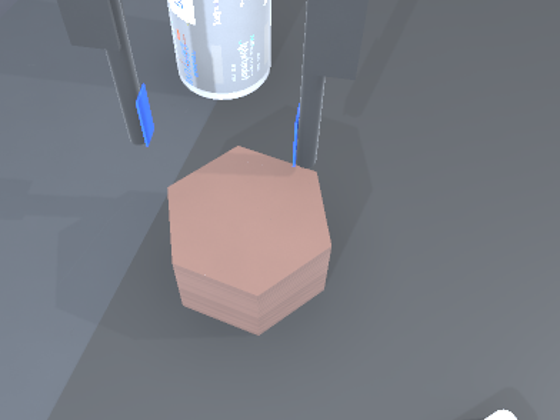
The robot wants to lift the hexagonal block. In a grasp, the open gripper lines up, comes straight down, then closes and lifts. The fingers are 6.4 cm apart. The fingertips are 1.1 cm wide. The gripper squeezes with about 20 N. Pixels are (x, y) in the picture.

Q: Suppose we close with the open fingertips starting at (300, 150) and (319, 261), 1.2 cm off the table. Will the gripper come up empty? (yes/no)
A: yes
